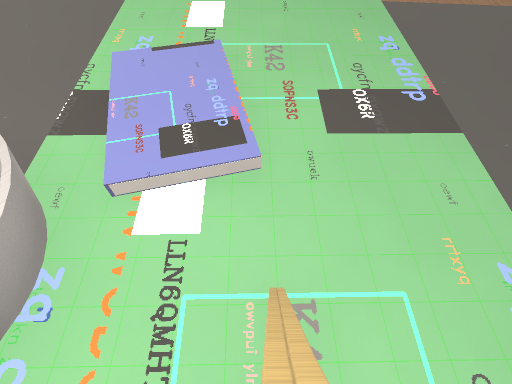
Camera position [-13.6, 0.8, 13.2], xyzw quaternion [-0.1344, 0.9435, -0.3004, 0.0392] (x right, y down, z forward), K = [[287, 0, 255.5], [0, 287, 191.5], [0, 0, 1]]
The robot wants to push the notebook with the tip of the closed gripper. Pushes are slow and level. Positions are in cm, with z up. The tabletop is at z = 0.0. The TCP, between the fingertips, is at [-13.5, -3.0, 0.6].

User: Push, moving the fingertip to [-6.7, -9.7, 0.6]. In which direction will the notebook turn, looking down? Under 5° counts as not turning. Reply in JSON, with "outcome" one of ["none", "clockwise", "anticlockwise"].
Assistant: {"outcome": "none"}

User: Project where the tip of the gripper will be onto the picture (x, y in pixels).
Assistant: [193, 150]
